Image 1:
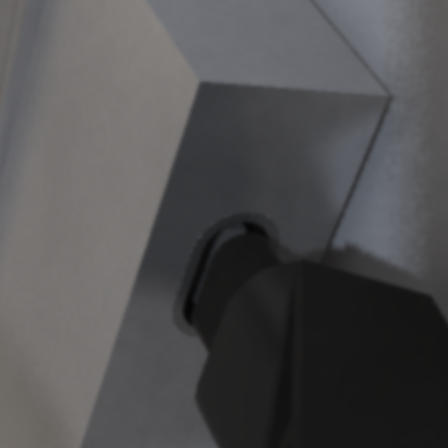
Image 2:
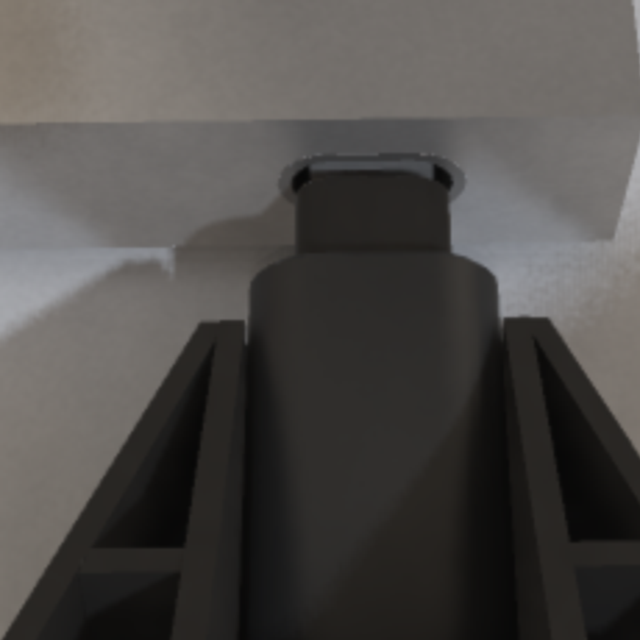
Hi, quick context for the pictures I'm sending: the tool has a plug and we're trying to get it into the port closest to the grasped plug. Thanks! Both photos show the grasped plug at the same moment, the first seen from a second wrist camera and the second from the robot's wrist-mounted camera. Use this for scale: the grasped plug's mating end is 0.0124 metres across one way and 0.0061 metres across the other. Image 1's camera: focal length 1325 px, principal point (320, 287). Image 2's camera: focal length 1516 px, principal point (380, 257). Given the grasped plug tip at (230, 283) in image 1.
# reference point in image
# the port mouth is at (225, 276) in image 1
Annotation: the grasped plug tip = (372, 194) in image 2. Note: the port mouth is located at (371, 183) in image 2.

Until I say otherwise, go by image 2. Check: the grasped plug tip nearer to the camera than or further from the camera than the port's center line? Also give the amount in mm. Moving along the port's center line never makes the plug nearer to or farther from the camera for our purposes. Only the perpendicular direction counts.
0.0 mm
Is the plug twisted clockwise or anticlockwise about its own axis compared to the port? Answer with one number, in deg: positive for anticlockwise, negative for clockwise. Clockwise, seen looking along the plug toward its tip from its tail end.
0.0
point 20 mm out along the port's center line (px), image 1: (312, 424)
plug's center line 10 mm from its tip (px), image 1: (271, 354)
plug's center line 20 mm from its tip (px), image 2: (375, 425)
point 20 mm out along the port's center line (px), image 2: (374, 411)
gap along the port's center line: 1.0 mm
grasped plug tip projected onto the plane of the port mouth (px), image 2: (372, 183)
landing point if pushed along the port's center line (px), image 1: (225, 276)
